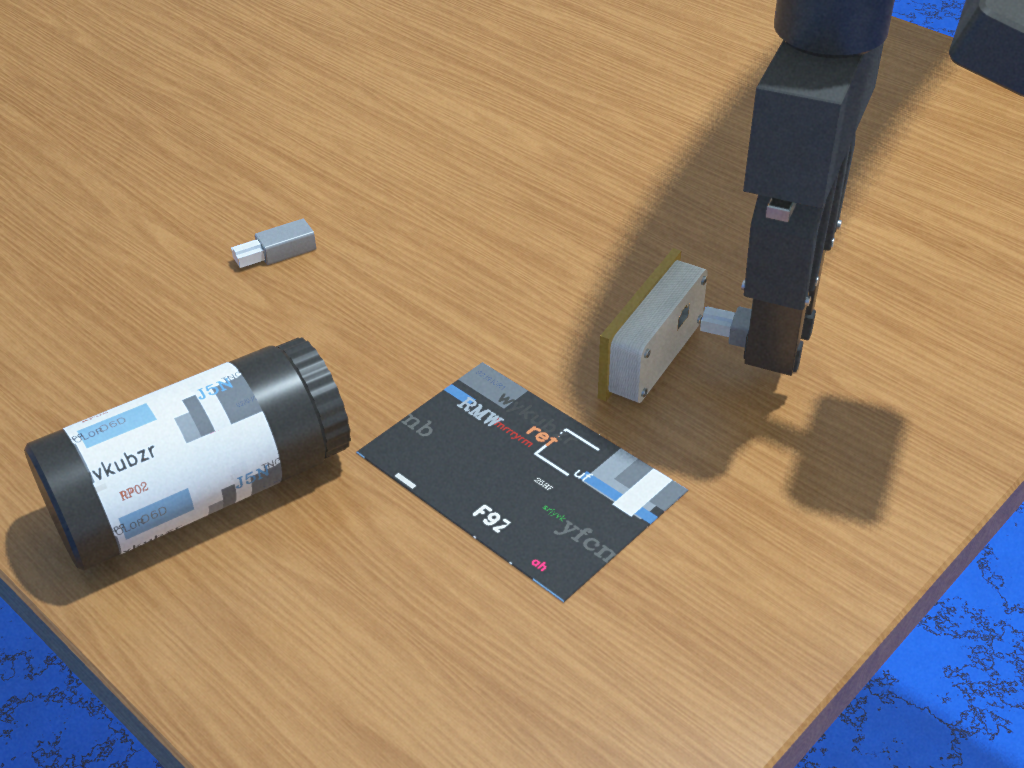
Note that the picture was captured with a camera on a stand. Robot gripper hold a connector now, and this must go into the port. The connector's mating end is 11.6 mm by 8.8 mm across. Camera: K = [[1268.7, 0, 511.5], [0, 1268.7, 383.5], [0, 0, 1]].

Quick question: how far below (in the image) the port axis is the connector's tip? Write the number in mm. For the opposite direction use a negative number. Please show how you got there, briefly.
Leading end at (703, 318), port at (683, 317)
Gap along the axis ≈ 10.3 mm
Pushed straight in, it lands at (684, 311)
Its miss has a component of 5.4 px toward the top of the picture
Scale that way ≈ 2.01 px/mm
Offset = 5.4 / 2.01 = 2.7 mm
Answer: -2.7

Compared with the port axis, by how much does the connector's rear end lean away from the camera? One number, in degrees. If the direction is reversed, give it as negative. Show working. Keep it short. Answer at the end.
Leading end at (703, 318)
20 mm back along its center line: (743, 327)
If it were straight, that would be at (740, 331)
The difference has a component of 1.4 px further from the camera
At about 0.5 px/mm, that's 1.4 / 0.5 = 2.8 mm
Its rear end leans asin(2.8 / 20) = 8° that way, so its leading end points nearer to the camera
Answer: +8
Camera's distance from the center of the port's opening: 64.1 cm
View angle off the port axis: 73°
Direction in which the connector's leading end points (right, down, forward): [-0.94, -0.23, 0.26]
